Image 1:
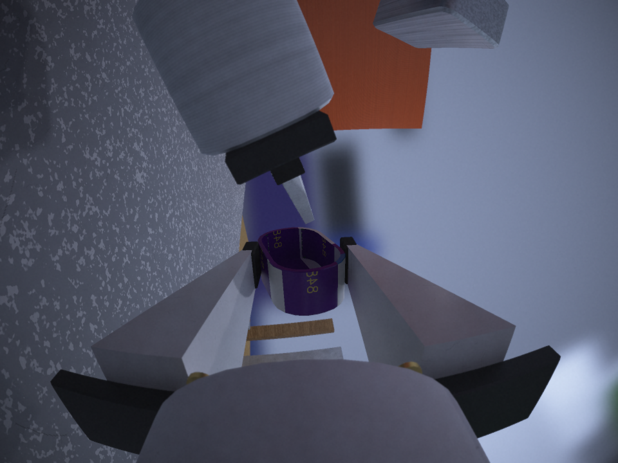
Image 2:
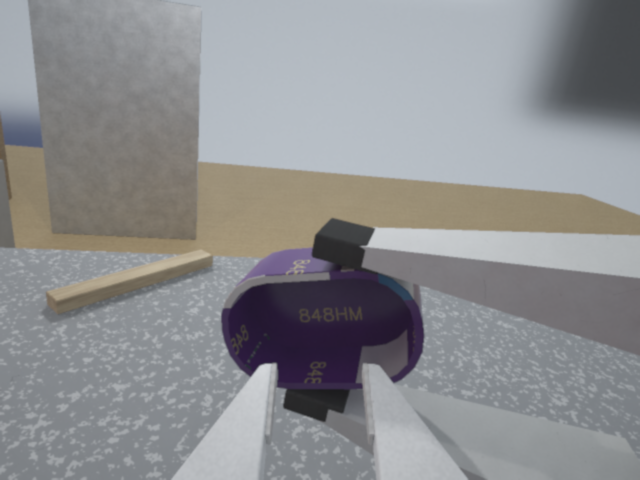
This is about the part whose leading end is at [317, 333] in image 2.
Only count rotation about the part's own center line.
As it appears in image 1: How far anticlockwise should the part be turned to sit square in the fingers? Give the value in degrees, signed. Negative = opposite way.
-19

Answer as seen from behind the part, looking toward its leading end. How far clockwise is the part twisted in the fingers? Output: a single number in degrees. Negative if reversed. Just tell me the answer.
19

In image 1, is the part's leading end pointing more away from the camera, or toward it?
toward
